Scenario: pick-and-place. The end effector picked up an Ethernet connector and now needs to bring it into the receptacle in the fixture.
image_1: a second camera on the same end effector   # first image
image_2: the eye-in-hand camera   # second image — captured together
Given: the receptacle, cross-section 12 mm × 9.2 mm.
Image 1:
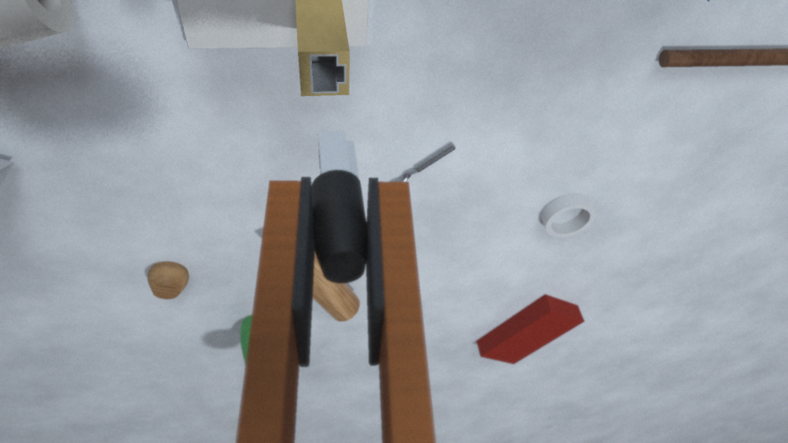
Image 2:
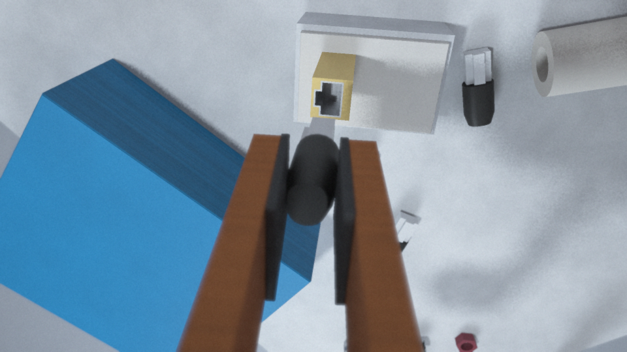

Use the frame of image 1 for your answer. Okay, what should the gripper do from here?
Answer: It's lined up and straight, so guide it straight in.
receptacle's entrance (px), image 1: (324, 74)
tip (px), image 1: (331, 148)
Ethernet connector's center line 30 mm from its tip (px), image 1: (341, 240)
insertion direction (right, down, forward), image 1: [-0.14, -0.76, 0.63]
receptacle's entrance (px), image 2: (331, 99)
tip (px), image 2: (322, 135)
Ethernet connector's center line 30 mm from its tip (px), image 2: (310, 187)
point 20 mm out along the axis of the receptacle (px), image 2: (326, 120)
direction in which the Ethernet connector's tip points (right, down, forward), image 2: [0.11, -0.49, 0.86]
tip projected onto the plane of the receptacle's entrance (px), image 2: (330, 99)
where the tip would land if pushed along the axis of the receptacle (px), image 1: (324, 74)
